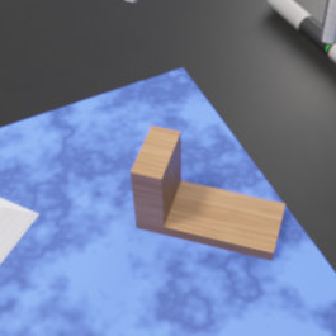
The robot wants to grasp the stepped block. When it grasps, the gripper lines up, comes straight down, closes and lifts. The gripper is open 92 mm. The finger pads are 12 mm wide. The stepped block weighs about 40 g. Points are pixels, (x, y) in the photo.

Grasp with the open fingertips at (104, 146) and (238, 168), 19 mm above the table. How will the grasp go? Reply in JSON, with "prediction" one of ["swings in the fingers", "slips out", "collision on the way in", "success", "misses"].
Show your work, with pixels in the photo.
Way in: clear.
Between the pads: nothing. They close 3 mm to the side of it.
Answer: {"prediction": "misses"}
